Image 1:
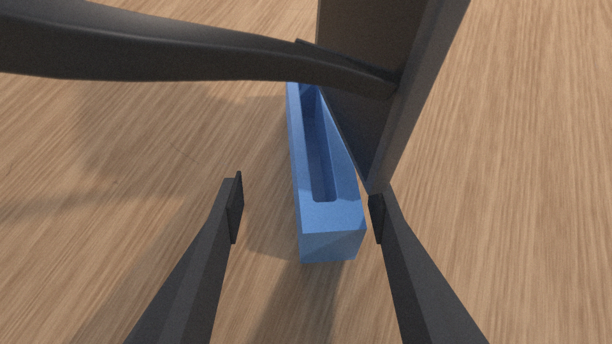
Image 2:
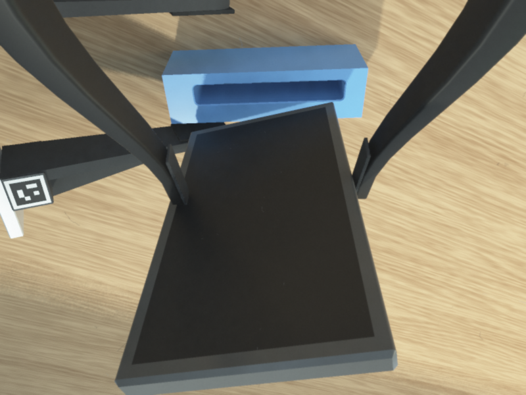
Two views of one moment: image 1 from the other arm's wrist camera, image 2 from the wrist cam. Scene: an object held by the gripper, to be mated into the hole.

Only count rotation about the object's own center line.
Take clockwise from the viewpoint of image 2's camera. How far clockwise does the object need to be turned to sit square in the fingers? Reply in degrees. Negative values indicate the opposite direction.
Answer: +12
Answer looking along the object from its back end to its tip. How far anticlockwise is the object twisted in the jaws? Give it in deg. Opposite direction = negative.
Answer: +12
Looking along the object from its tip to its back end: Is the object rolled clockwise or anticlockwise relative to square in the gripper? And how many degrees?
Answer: Clockwise, 12°
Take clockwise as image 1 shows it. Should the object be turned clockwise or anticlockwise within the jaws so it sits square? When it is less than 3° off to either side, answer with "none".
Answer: Clockwise
